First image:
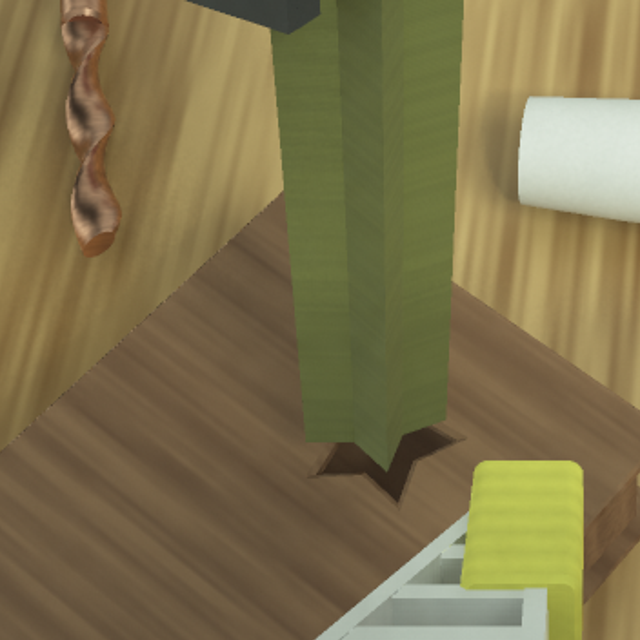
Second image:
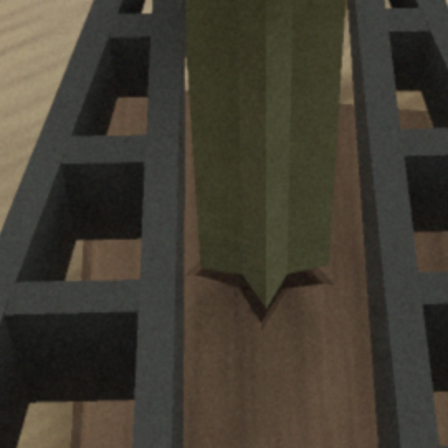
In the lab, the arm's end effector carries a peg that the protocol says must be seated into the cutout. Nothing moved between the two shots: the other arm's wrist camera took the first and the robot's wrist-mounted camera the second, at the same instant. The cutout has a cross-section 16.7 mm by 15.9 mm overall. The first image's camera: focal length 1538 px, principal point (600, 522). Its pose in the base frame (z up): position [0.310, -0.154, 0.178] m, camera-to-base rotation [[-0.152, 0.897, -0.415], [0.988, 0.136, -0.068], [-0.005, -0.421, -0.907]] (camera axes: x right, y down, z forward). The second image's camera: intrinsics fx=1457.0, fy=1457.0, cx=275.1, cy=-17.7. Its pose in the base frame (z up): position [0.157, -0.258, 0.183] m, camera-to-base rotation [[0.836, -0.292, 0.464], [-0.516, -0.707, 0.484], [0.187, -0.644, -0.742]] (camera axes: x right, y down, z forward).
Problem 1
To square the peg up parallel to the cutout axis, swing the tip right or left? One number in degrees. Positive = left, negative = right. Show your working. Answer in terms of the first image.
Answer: Tip at (372, 418)
50 mm back along its center line: (363, 73)
If it were straight, that would be at (289, 132)
The difference has a component of 88.6 px right
At about 11.77 px/mm, that's 88.6 / 11.77 = 7.5 mm
Its upper end leans asin(7.5 / 50) = 9° that way, so its tip points left
Answer: -9
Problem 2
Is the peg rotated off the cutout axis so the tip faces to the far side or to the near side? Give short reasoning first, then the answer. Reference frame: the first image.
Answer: If it were straight, the peg would be seen about 30° from end-on
It's seen about 37° from end-on
Its upper end leans 37 - 30 = 7° to the far side, so its tip points to the near side
Answer: Near side
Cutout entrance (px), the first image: (381, 434)
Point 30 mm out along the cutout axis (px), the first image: (340, 289)
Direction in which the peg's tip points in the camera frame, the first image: [-0.11, 0.54, 0.83]
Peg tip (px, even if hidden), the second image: (264, 252)
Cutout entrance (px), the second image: (260, 258)
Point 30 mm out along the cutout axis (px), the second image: (307, 122)
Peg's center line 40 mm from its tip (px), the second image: (264, 56)
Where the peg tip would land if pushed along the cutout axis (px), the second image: (260, 264)
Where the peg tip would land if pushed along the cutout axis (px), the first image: (375, 430)
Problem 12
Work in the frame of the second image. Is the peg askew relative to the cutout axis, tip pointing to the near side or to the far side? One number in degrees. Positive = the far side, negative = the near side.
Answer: 3
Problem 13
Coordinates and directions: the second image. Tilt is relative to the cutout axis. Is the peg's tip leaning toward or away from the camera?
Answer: It's leaning away from the camera.
